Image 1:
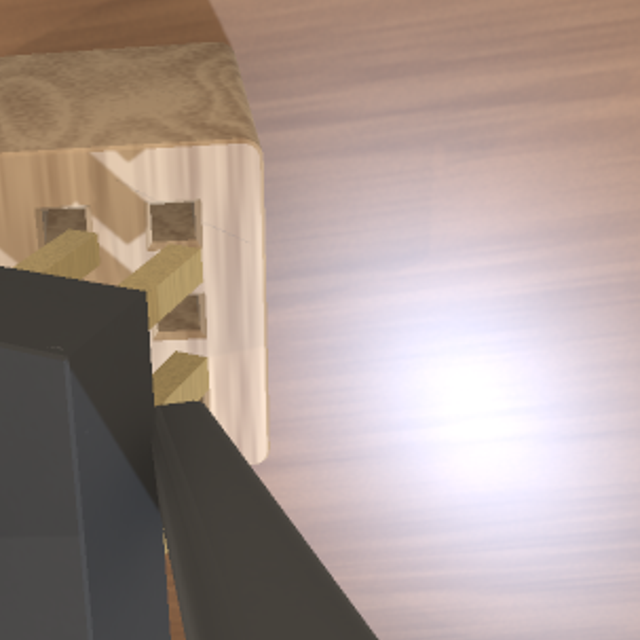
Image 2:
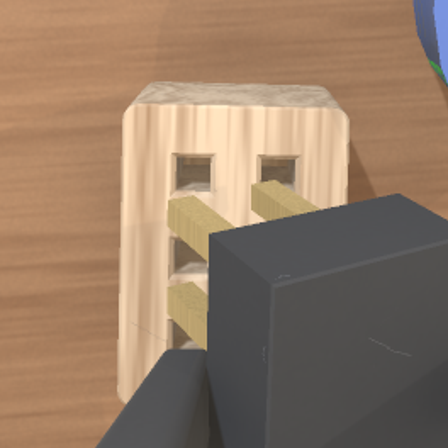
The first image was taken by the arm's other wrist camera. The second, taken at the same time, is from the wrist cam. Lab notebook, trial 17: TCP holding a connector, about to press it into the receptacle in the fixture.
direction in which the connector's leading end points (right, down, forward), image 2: [-0.55, -0.23, 0.80]
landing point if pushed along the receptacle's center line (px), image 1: [138, 310]

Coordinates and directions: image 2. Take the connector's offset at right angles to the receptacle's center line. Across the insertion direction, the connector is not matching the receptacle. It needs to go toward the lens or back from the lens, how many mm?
Toward the lens, 1 mm.

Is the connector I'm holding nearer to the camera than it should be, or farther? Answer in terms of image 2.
It's farther than it should be.
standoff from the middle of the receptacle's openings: 9 mm

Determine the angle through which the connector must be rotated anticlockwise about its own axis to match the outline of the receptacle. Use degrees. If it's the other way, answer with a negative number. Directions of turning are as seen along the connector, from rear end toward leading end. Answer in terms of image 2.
-2.5
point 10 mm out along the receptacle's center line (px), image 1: [127, 373]
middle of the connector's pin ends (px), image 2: [220, 286]
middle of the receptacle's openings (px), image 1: [125, 319]
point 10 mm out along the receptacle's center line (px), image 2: [232, 281]
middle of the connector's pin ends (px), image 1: [141, 359]
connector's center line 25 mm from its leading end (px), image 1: [14, 477]
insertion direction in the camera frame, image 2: [-0.09, -0.09, 0.99]

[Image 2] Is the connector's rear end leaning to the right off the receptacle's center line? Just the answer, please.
yes

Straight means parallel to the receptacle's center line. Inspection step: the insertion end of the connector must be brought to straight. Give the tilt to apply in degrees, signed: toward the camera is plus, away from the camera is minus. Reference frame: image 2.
-8.7°

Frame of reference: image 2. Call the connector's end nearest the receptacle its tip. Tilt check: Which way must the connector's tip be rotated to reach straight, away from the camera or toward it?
The tip must be rotated 8.7° away from the camera.
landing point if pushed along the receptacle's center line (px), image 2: [222, 266]
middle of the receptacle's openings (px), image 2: [233, 259]
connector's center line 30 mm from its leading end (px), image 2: [348, 401]
